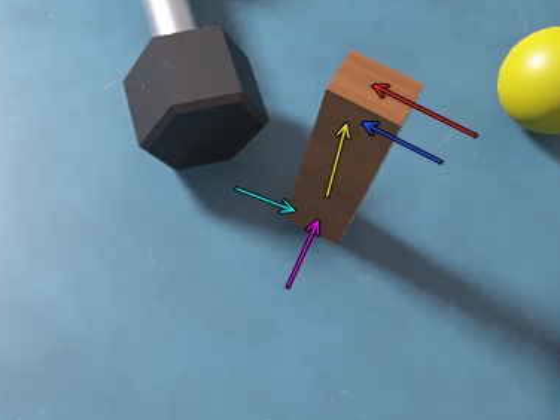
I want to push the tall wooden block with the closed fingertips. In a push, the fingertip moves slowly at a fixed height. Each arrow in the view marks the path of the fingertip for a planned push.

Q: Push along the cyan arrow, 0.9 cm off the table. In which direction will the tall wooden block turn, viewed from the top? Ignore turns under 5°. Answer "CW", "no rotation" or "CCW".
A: CCW
